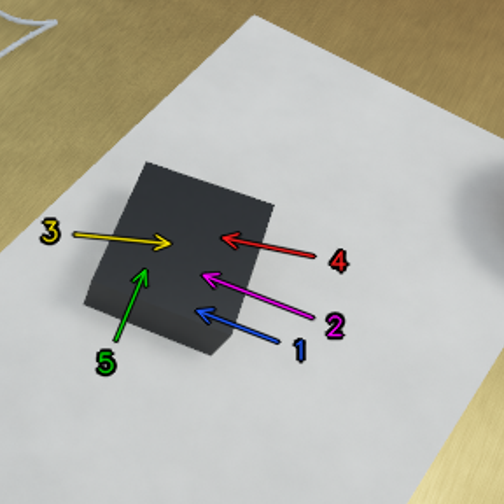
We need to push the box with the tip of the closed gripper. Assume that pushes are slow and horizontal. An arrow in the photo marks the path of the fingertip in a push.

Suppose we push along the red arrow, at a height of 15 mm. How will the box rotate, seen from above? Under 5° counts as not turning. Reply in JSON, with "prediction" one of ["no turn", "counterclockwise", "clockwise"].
{"prediction": "counterclockwise"}
